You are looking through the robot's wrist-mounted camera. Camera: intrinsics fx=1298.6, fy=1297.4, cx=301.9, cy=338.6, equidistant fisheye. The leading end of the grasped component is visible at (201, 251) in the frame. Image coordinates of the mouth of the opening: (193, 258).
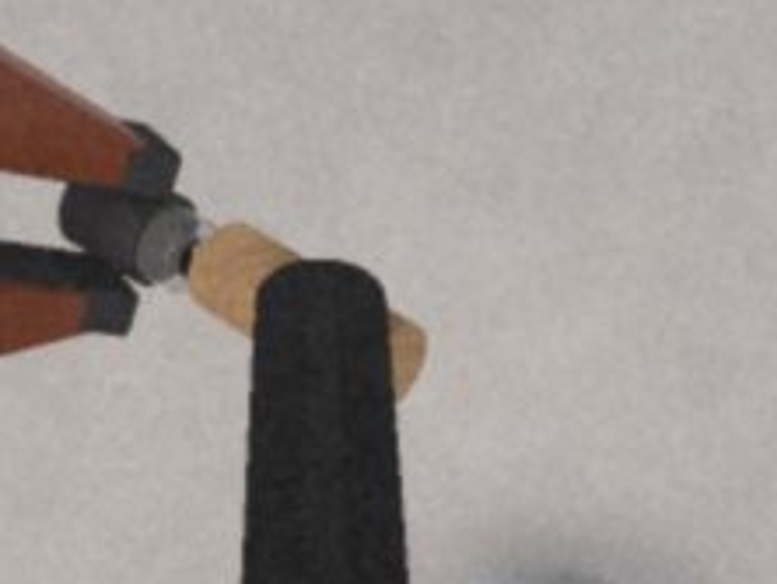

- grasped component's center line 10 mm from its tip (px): (245, 278)
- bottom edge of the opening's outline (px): (182, 276)
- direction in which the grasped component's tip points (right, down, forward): [-0.70, -0.45, 0.55]
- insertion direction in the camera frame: [-0.75, -0.44, 0.48]
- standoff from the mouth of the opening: 2.3 mm
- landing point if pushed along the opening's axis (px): (191, 245)
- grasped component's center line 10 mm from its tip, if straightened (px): (249, 277)
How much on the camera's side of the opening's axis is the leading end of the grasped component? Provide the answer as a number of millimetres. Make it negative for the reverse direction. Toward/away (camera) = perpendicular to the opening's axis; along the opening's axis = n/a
2.2
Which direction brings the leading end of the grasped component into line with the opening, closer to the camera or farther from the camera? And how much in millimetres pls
farther, 2.2 mm
